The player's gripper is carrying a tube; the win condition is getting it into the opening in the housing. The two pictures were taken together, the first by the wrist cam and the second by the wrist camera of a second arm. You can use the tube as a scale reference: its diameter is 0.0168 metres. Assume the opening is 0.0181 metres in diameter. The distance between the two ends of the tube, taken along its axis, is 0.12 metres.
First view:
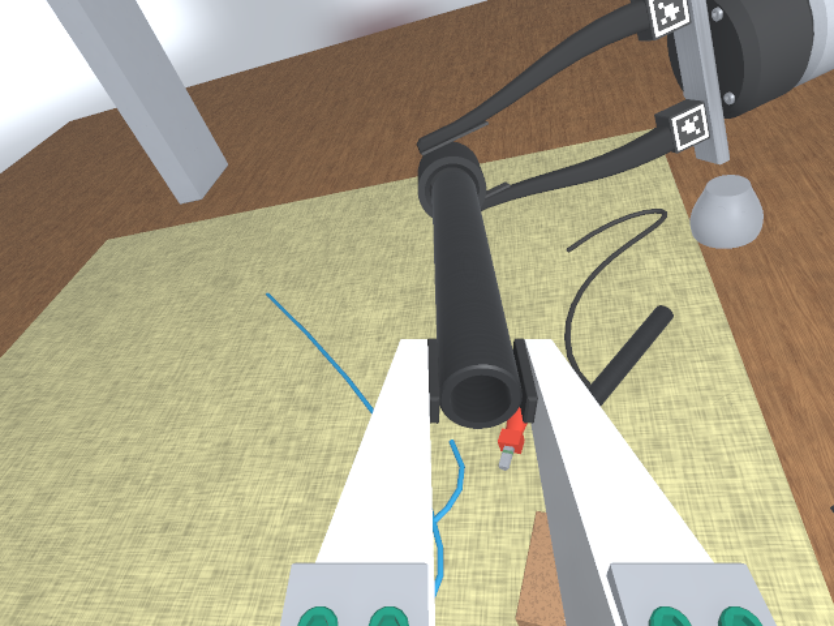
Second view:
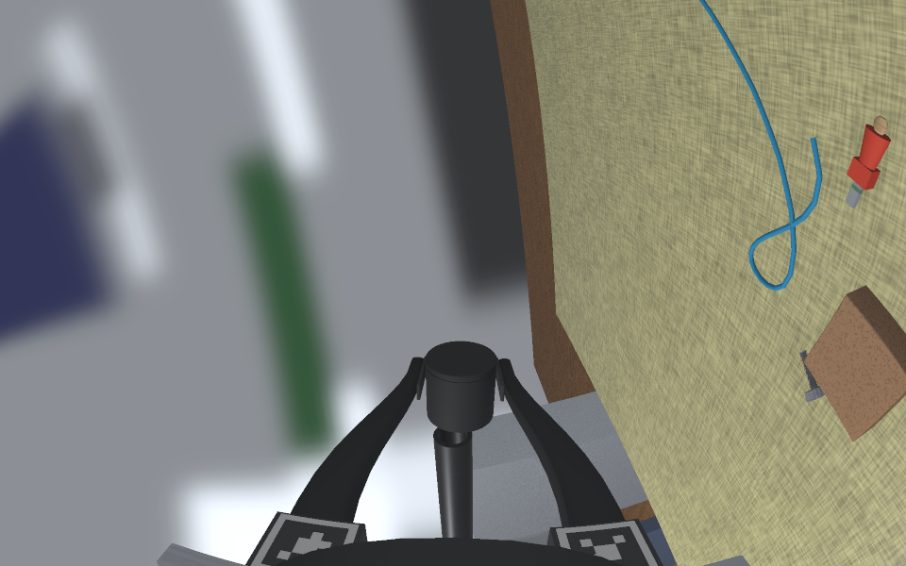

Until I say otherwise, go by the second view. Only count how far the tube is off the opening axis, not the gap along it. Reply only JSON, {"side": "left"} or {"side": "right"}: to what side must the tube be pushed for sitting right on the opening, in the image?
{"side": "right"}
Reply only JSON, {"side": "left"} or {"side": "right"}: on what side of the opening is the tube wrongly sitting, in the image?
{"side": "left"}
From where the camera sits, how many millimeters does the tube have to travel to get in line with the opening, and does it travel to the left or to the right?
3.0 mm, to the right
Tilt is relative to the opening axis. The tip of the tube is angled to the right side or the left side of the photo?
It is angled to the left side.
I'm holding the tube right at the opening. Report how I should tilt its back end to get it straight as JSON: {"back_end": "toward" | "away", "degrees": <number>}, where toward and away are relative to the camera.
{"back_end": "toward", "degrees": 2}
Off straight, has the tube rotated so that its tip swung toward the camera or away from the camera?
Toward the camera
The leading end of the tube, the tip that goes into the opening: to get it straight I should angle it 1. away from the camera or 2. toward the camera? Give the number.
1
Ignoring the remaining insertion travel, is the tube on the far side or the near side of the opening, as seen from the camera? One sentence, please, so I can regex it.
It is on the near side.
